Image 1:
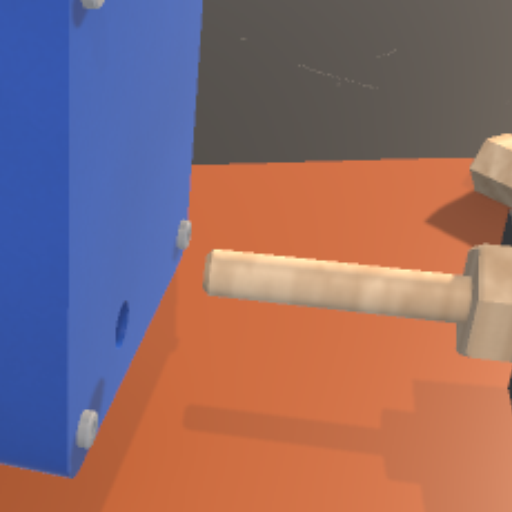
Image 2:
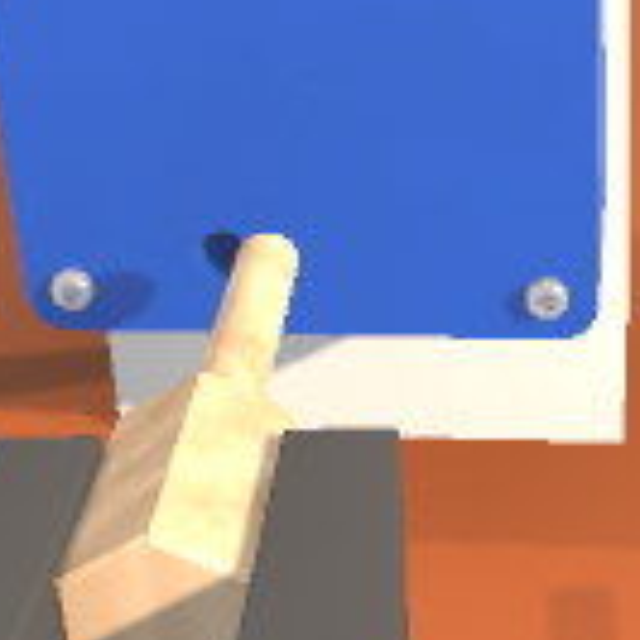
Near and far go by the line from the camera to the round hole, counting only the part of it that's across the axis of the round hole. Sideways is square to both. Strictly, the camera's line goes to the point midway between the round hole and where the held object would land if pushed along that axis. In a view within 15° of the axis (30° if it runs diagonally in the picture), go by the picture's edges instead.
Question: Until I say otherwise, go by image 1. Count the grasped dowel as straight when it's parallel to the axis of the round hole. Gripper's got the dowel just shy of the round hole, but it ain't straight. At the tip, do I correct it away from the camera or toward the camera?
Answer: Away
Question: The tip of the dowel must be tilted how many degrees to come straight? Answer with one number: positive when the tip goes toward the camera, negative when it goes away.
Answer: -4.3°
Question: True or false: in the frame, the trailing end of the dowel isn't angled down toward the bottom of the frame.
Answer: True
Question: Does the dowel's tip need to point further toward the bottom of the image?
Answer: No
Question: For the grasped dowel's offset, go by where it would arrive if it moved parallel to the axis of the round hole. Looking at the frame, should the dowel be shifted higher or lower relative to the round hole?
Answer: Lower
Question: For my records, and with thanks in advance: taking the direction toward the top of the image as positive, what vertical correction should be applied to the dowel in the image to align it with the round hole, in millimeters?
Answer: -8 mm
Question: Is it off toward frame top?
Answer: Yes
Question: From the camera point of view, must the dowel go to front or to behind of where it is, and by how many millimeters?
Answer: To front, 4 mm
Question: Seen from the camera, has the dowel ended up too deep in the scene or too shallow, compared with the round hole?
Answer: Too deep
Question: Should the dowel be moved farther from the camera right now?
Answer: No
